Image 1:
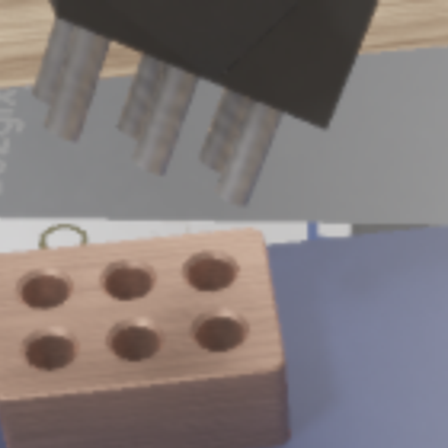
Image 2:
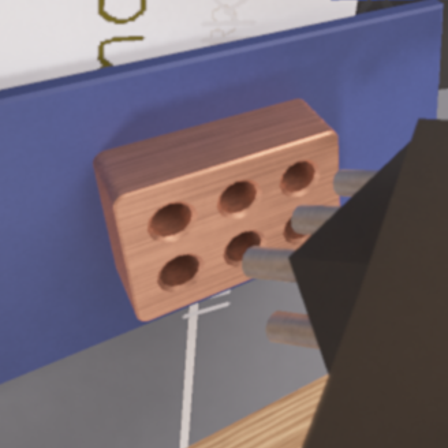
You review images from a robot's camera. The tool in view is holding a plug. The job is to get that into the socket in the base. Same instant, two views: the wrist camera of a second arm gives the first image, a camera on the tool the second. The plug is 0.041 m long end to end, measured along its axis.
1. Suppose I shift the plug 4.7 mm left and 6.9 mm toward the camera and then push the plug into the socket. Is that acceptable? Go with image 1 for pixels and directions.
No. Tilt the plug's rear end 28.7° left and 20.5° toward the camera, pivoting on its leading end. Twist it 2.6° clockwise, as seen from its rear end. Then make that move, and push it straight in.
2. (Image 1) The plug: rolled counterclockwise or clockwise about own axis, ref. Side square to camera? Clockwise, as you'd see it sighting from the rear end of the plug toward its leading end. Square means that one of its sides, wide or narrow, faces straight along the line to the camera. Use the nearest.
Counterclockwise
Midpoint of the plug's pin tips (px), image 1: (140, 149)
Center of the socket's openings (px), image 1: (131, 309)
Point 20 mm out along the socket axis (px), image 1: (111, 190)
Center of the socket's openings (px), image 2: (242, 224)
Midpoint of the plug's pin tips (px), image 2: (310, 249)
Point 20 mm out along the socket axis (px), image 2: (286, 290)
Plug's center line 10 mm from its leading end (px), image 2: (359, 253)
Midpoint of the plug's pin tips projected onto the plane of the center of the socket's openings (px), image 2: (263, 186)
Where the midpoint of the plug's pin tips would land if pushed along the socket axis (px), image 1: (158, 271)
